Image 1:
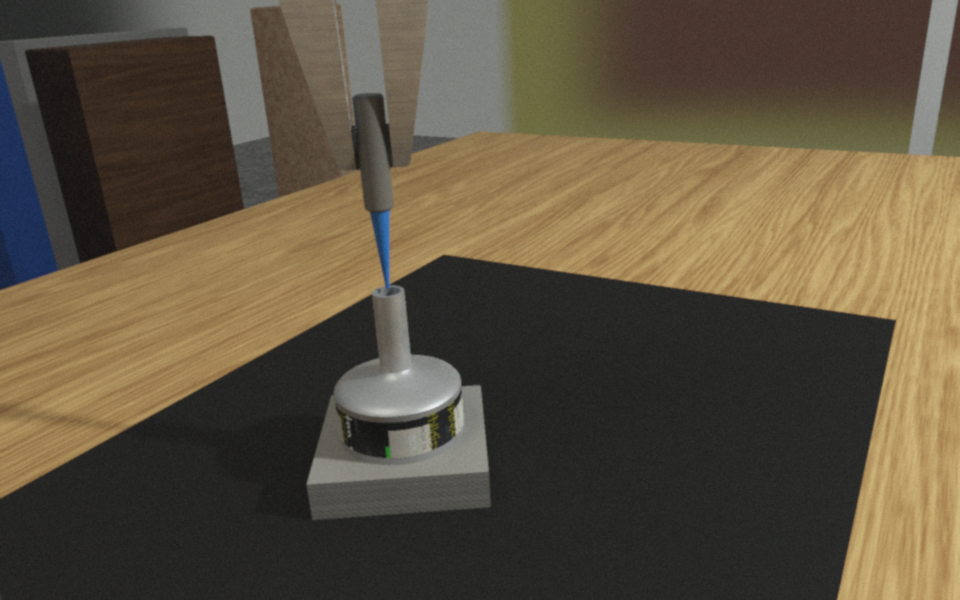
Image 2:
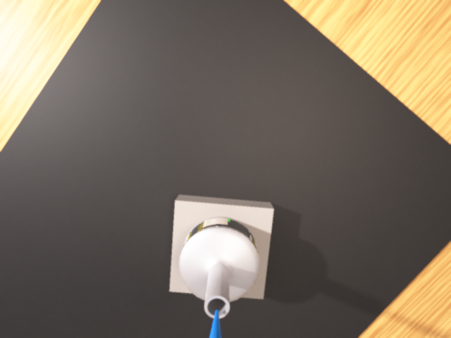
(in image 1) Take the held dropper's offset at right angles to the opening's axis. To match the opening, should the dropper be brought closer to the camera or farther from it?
Closer
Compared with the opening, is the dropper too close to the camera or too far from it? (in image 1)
Too far
